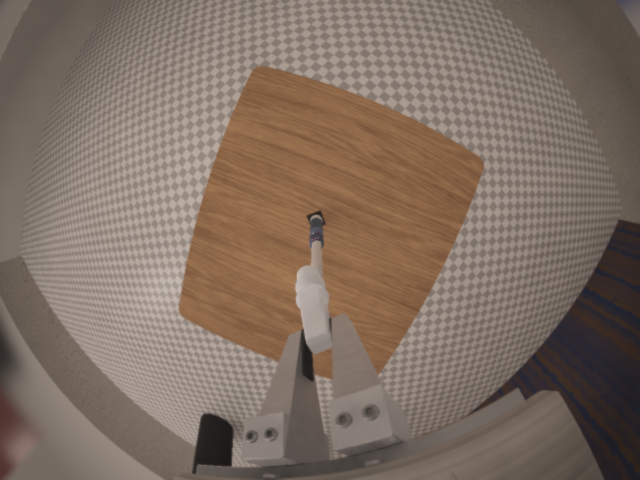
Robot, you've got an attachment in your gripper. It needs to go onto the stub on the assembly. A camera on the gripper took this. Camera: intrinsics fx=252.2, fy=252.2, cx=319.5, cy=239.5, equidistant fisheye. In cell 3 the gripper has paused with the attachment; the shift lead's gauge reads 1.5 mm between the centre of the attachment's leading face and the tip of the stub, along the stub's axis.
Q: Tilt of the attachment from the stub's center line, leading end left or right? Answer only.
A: left
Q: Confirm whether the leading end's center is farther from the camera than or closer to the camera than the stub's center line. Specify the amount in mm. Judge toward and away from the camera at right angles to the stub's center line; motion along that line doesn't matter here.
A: 0.0 mm
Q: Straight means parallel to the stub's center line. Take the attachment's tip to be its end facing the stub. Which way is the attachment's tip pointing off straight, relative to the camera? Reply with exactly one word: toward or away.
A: away
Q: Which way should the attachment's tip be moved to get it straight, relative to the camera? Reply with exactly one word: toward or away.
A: toward
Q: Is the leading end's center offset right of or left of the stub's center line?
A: left
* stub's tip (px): (316, 275)
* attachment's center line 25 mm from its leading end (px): (311, 290)
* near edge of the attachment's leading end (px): (308, 265)
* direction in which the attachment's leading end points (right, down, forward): [-0.11, -0.24, 0.96]
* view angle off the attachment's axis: 23 degrees
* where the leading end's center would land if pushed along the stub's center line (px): (308, 274)
